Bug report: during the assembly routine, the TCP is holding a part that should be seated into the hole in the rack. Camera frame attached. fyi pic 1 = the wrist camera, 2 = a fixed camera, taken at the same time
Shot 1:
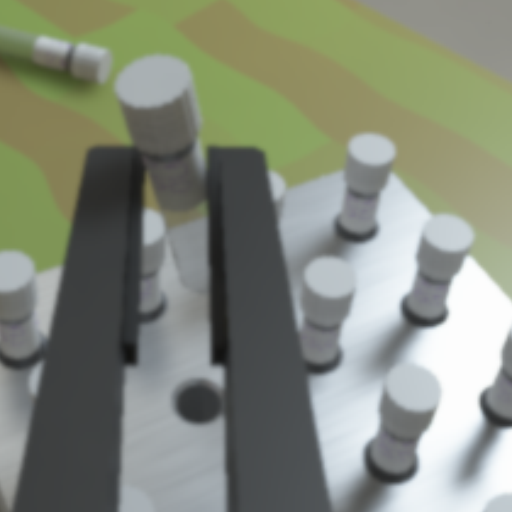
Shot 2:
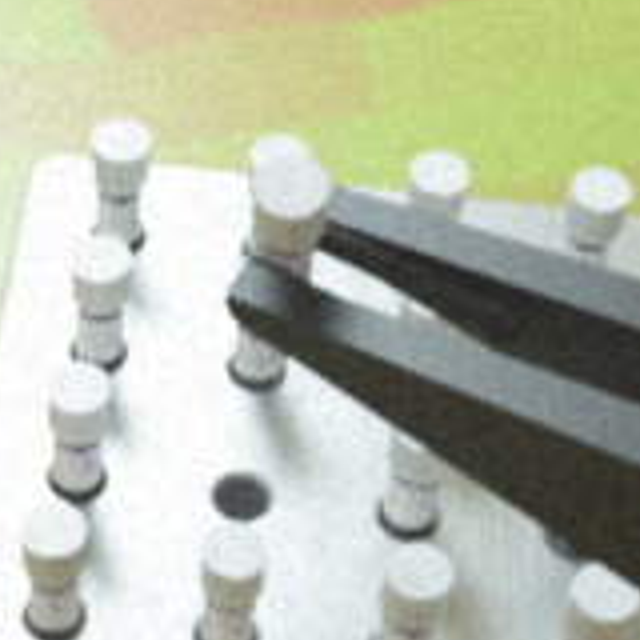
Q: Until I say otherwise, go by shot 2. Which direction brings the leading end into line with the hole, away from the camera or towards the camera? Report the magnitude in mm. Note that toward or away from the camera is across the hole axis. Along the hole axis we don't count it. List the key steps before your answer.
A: Shot 2: leading end at (277, 342), hole at (241, 496)
Shot 1: leading end at (204, 275), hole at (198, 401)
Let g be the gap along the axis, d the offset away from shot 2's camera, and s the offset to the right in shot 2
s ≈ 2.9 mm
In shot 2 it looks 23.2 mm out along the axis: 0.59 g + 0.81 d - 0.01 s = 23.2
In shot 1 it looks 0.1 mm across the axis (right is positive): 0.88 d + 0.47 s = 0.1
Solving: g = 41.3 mm, d = -1.4 mm
Answer: 1.4 mm away

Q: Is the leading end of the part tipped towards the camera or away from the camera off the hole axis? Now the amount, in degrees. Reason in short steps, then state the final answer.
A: Leading end at (277, 342)
30 mm back along its center line: (286, 236)
If it were straight, that would be at (294, 202)
The difference has a component of 31.8 px towards the camera
At about 5.41 px/mm, that's 31.8 / 5.41 = 5.9 mm
Its upper end leans asin(5.9 / 30) = 11° that way, so its leading end points away from the camera
Answer: 11 degrees away
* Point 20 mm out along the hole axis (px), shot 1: (201, 339)
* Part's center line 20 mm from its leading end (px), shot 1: (183, 195)
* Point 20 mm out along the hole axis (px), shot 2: (249, 421)
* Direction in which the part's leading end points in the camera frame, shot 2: [0.03, 0.43, 0.90]
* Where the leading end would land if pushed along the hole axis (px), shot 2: (258, 505)
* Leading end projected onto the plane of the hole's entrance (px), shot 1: (198, 415)

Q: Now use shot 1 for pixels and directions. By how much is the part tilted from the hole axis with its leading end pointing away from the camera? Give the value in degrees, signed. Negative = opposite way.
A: 4

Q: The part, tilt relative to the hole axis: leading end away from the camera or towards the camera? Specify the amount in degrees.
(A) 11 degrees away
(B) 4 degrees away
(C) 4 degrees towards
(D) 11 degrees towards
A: B
